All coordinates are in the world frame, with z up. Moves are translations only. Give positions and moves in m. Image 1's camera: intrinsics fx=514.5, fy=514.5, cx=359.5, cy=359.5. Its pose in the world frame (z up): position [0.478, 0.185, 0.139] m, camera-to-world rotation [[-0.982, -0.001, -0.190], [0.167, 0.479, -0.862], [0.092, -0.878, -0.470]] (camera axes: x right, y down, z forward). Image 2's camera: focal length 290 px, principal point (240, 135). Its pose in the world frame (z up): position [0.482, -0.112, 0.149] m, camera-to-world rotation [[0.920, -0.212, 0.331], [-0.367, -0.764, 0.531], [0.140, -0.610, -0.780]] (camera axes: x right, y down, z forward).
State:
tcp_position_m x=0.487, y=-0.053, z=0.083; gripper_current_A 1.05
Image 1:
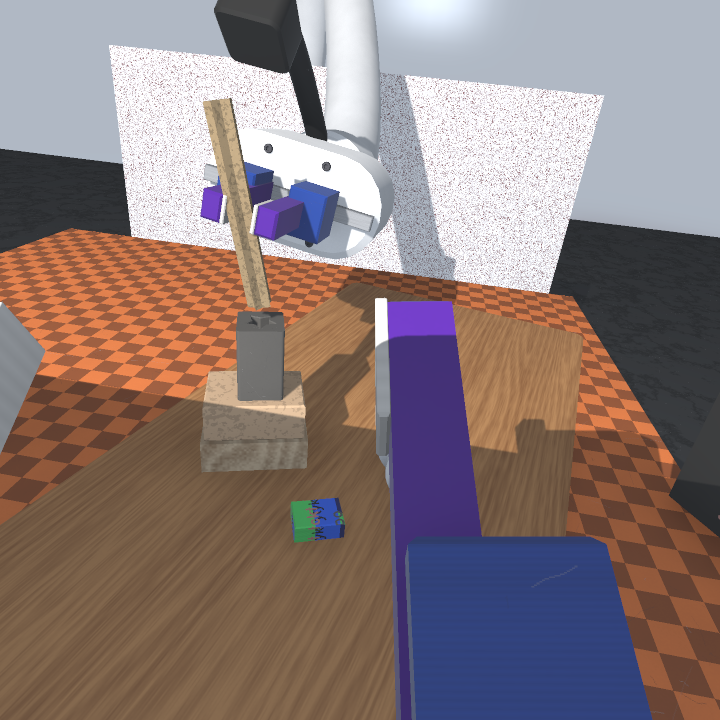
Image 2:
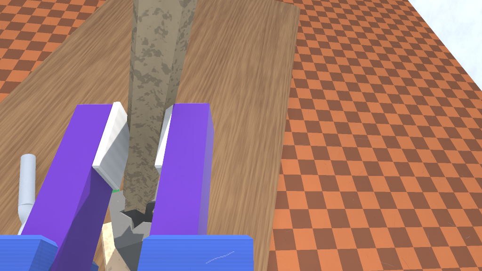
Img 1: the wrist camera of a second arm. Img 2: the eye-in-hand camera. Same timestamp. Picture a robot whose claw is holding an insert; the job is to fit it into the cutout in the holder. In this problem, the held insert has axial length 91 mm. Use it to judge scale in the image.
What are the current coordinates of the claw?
x=0.487, y=-0.053, z=0.083
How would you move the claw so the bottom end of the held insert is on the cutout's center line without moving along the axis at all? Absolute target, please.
x=0.487, y=-0.054, z=0.083
